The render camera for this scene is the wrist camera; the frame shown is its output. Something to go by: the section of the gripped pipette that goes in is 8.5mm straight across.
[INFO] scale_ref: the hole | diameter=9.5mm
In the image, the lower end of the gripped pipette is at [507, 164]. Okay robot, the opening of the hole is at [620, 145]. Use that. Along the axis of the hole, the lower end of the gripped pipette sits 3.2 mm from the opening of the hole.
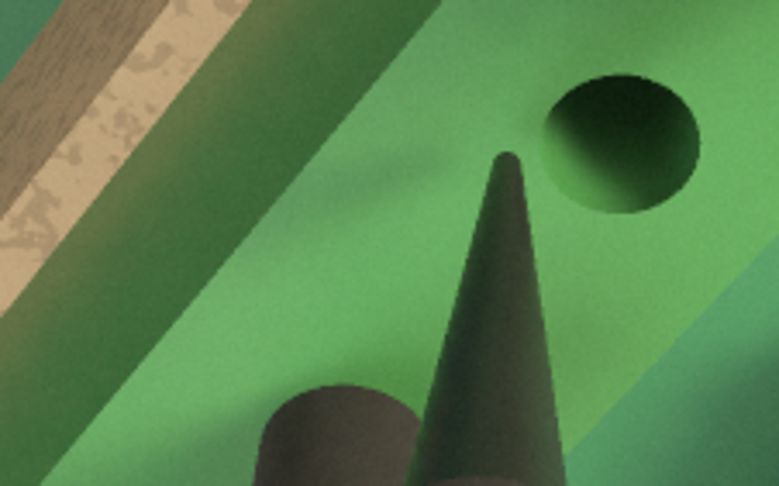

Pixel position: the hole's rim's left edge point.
[539, 145]
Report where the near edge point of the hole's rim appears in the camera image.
[621, 74]
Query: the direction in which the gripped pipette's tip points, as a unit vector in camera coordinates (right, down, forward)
[0.00, -0.43, 0.90]
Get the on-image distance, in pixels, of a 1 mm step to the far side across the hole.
14.7
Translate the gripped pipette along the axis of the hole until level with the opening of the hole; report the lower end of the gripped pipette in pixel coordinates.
[508, 137]
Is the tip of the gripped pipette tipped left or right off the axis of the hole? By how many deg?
0 degrees
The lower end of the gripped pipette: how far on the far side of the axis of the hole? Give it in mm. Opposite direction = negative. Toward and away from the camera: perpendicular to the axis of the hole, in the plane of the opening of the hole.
0
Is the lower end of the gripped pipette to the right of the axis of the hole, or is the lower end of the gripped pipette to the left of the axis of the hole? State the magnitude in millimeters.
Left, 7 mm
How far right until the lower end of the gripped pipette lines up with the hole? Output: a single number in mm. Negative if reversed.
7
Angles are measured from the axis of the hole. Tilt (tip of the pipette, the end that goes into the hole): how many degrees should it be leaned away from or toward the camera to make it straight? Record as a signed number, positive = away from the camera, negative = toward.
-5°
